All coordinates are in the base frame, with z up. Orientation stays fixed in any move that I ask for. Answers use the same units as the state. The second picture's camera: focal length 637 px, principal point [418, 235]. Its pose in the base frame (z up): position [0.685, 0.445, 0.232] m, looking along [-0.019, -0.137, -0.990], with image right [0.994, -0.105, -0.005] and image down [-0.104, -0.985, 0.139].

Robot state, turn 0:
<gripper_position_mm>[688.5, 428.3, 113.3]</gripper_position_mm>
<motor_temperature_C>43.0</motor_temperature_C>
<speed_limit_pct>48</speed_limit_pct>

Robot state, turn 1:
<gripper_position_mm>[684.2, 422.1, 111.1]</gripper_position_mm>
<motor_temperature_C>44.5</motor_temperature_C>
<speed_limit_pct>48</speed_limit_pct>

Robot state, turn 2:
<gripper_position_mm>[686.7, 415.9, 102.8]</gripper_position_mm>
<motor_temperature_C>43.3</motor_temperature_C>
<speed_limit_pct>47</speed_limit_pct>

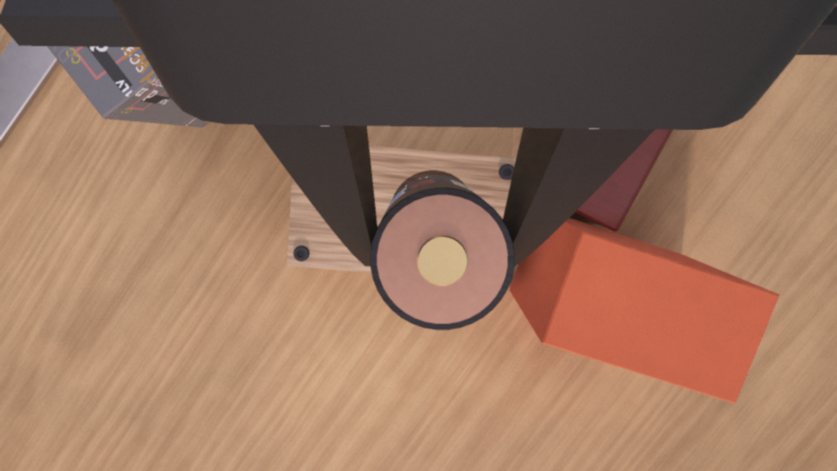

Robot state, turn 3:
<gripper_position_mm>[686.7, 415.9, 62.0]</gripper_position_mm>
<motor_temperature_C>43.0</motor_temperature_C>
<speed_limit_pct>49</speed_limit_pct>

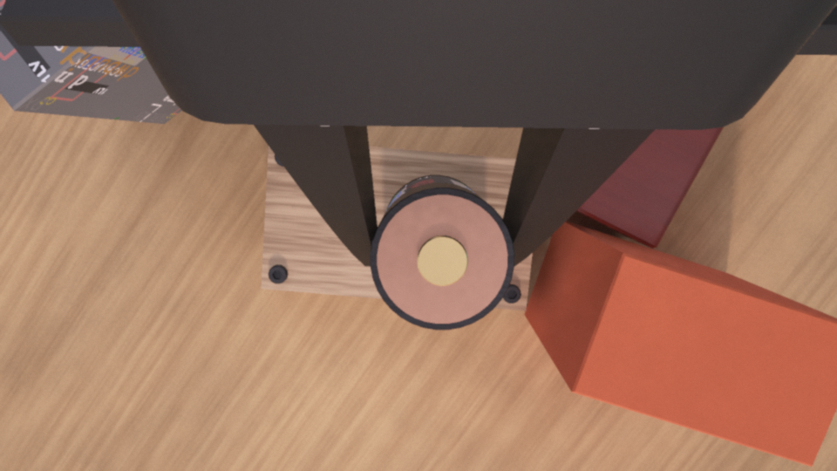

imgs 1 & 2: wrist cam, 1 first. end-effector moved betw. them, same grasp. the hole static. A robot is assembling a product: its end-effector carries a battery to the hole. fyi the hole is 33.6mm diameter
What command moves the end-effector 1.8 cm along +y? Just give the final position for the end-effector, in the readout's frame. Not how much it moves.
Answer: [686.7, 433.9, 62.0]
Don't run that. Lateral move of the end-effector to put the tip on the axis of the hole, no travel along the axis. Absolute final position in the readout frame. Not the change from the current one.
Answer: [686.7, 415.9, 62.0]
